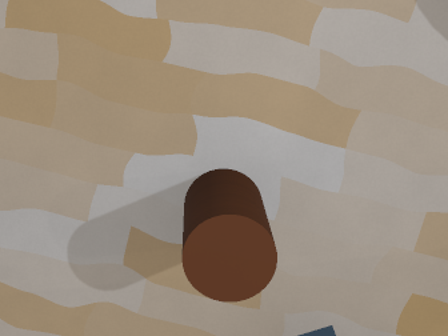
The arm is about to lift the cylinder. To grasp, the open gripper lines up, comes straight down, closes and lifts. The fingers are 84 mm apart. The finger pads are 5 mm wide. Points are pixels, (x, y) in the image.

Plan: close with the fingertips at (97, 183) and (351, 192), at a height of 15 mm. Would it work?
No
